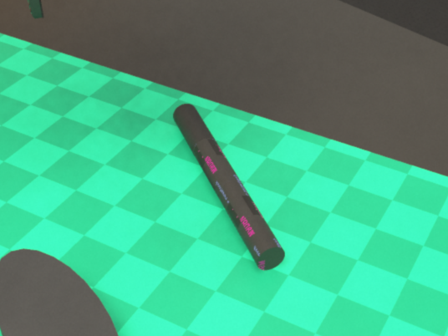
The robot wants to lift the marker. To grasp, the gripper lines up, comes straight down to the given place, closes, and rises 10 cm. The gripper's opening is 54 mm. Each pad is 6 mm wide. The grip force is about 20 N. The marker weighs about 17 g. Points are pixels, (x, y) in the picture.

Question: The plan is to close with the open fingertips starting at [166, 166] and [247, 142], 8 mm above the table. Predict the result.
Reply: It's held firmly, and lifts cleanly.
